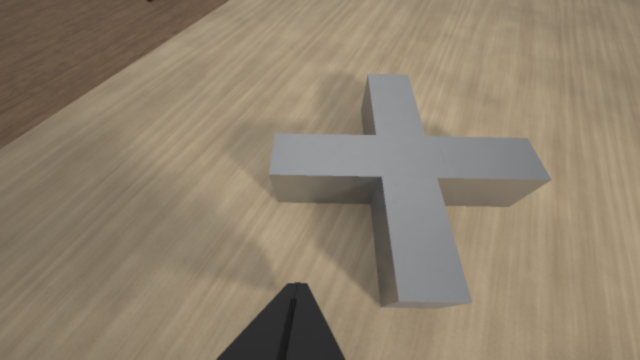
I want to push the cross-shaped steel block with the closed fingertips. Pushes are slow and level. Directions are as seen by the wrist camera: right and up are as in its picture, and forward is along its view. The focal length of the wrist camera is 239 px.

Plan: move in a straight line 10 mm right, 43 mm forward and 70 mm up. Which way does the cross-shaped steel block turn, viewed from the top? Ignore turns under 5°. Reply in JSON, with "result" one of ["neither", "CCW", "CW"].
{"result": "CW"}
